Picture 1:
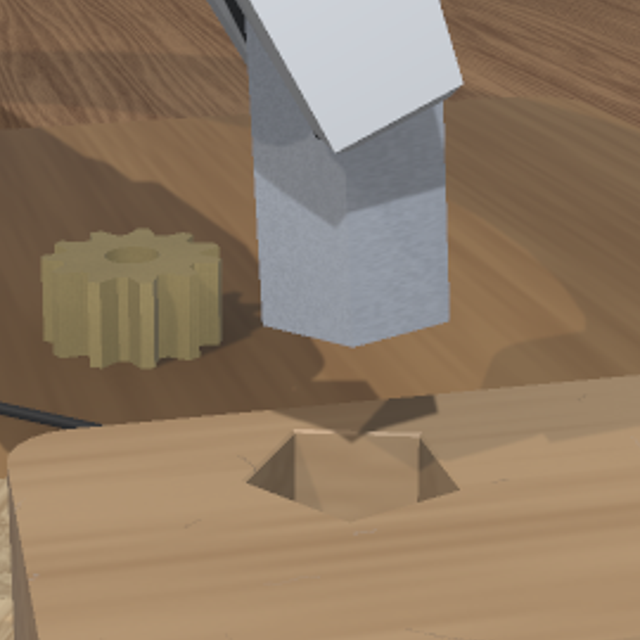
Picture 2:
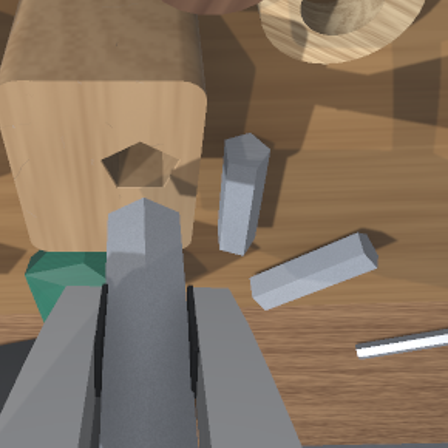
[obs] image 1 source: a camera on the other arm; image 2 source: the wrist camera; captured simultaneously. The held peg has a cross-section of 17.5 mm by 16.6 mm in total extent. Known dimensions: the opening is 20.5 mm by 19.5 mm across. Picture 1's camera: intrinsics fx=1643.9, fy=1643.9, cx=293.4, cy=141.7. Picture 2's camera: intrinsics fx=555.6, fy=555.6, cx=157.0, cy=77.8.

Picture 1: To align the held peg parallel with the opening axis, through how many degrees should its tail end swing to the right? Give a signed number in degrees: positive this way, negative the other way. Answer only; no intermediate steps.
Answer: 3
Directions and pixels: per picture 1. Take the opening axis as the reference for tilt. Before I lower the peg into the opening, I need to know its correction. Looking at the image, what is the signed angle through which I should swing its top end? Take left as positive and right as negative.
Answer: -3°
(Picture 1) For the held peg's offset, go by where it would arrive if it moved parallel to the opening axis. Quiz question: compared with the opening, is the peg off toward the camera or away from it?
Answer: Away from it
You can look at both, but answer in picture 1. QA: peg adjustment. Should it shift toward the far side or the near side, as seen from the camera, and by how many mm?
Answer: Near side, 1.0 mm
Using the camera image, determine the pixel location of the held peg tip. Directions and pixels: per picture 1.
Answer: (356, 313)
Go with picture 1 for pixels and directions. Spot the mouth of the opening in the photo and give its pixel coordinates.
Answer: (353, 469)
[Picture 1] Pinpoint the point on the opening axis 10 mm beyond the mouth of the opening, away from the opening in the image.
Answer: (355, 372)
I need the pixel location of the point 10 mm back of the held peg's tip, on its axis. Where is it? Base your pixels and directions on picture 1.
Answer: (352, 211)
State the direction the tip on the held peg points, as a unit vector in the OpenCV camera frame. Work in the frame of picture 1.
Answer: [0.05, 0.97, 0.23]
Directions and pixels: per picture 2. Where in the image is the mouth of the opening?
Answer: (140, 168)
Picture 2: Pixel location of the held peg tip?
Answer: (143, 220)
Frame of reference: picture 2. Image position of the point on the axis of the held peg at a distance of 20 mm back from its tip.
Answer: (145, 296)
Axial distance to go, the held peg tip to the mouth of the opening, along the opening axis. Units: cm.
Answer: 1.56 cm
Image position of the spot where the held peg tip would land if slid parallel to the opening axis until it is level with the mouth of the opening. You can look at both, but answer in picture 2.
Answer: (143, 169)
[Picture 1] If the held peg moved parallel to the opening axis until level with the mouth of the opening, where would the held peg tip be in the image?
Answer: (354, 464)
